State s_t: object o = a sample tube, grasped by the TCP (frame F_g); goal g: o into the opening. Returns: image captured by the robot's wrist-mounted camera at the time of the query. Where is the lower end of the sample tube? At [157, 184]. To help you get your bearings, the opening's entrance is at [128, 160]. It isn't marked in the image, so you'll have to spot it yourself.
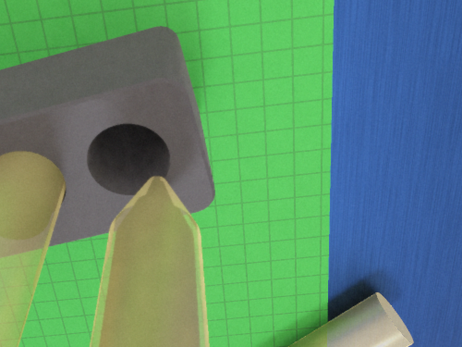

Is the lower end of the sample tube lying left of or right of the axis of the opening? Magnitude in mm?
right, 8.9 mm
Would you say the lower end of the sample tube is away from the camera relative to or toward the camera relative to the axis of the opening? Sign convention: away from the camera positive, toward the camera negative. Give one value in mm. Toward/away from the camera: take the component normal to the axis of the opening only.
7.7
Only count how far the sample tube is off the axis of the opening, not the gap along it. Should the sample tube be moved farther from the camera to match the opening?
No
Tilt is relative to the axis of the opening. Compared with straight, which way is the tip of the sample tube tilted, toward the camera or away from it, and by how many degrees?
Toward the camera, 3°
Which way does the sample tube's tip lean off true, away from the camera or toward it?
Toward
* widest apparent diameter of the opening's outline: 84 px
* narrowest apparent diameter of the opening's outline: 71 px
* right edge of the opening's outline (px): [170, 162]
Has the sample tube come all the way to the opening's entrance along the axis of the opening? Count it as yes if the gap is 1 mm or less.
yes
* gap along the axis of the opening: 0.3 mm
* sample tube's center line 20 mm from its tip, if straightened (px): [157, 230]
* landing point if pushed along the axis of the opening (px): [157, 183]
